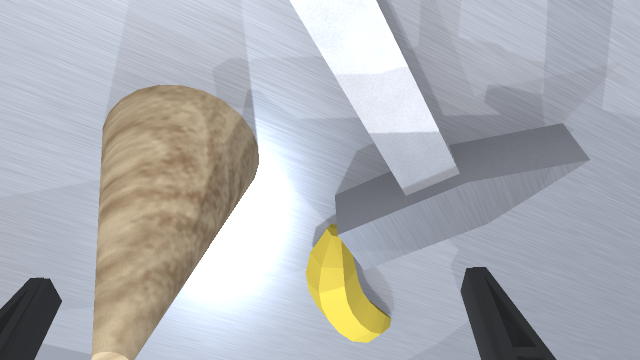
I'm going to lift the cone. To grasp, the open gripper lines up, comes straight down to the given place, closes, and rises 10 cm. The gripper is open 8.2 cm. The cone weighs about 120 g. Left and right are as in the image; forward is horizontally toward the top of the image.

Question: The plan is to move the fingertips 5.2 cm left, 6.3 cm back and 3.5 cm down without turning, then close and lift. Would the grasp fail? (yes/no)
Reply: no
